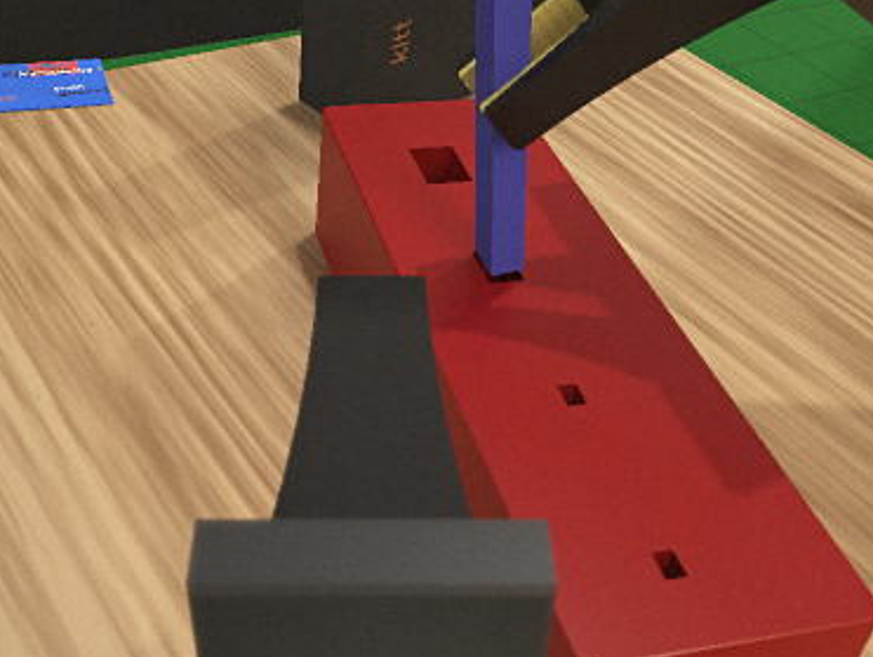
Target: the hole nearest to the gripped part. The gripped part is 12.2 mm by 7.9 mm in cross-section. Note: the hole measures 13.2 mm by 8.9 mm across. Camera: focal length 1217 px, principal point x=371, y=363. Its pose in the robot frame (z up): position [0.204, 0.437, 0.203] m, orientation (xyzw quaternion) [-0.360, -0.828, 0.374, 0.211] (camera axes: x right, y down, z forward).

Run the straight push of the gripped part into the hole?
No. Swing the gripped part's rear end 7.6° to the right, pivoting on its tip. Then slide it straight in.
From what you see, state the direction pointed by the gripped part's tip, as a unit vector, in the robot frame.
[-0.08, 0.11, -0.99]
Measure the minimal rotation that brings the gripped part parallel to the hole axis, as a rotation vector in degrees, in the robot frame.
[-6, -4, 0]
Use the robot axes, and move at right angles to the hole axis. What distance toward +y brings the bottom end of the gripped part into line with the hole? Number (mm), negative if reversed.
+0.1
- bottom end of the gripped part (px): x=499, y=258
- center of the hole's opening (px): x=498, y=265
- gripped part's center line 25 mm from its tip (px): x=500, y=165
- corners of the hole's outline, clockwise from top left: x=471, y=251, x=506, y=248, x=525, y=280, x=489, y=283
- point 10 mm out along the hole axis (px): x=504, y=230
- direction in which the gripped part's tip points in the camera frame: [0.05, 0.78, 0.62]
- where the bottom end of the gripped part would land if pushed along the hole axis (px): x=497, y=265
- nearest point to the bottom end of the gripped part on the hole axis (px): x=499, y=258
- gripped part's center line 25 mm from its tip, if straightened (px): x=515, y=166
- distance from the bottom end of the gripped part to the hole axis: 0.1 mm
